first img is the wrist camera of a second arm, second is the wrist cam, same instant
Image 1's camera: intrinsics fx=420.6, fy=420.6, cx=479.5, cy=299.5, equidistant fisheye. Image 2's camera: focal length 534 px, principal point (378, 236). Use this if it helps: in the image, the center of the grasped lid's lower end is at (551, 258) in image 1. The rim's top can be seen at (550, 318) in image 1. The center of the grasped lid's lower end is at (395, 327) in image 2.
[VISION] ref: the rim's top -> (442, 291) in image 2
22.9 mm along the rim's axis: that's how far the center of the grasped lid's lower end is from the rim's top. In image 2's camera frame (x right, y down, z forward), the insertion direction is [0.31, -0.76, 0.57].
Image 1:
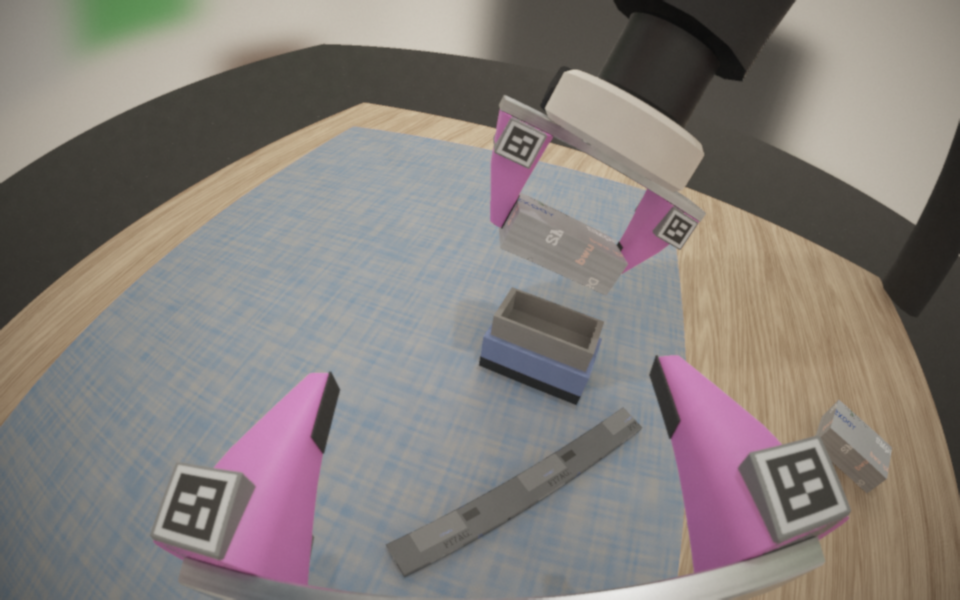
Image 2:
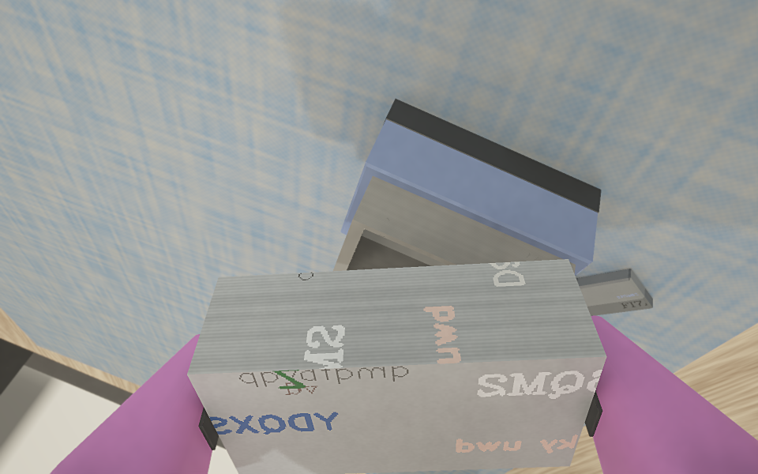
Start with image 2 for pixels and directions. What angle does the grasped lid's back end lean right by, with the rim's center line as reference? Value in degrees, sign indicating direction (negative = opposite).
16
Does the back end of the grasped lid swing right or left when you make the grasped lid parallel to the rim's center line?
Left
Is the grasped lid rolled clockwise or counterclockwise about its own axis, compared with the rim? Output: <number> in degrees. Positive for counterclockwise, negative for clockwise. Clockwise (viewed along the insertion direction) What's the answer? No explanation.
21
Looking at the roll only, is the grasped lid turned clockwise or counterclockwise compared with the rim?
Counterclockwise
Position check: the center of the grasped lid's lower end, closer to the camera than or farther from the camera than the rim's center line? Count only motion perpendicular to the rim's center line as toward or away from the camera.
Closer
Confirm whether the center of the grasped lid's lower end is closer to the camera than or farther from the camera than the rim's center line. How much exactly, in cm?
Closer, 1.94 cm
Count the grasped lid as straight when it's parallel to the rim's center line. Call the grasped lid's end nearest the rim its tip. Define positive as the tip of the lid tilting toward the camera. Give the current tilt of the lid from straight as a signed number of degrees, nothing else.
-14
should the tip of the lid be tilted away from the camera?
no
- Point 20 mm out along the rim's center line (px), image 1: (559, 289)
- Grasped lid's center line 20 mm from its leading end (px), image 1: (570, 225)
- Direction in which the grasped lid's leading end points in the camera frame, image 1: [-0.42, 0.76, 0.49]
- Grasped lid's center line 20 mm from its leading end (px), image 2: (398, 424)
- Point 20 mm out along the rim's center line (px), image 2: (420, 365)
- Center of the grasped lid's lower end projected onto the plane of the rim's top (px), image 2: (426, 236)
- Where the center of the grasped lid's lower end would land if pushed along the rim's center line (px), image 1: (542, 291)
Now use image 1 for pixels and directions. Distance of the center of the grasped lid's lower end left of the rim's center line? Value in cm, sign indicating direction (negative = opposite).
0.78
